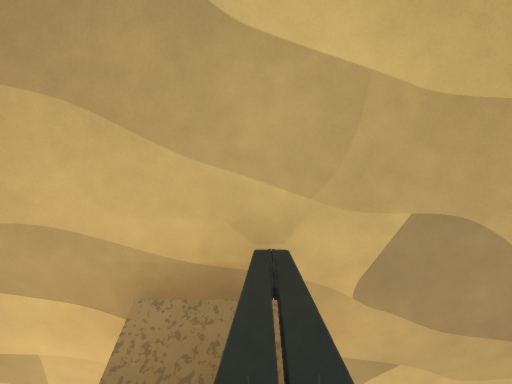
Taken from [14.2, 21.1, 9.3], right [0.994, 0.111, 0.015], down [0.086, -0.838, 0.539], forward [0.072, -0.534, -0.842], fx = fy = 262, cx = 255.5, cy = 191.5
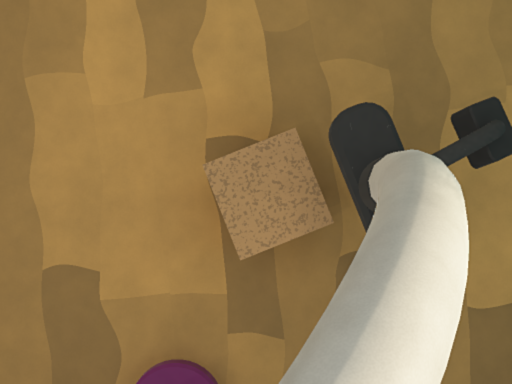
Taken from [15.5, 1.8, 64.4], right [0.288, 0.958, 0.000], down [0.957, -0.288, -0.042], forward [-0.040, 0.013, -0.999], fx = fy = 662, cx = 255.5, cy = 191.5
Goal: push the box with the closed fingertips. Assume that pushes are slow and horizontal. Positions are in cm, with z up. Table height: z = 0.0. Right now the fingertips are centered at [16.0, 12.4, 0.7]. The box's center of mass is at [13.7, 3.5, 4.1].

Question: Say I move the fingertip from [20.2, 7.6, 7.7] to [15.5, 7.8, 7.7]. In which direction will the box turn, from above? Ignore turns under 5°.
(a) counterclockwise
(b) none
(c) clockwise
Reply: a
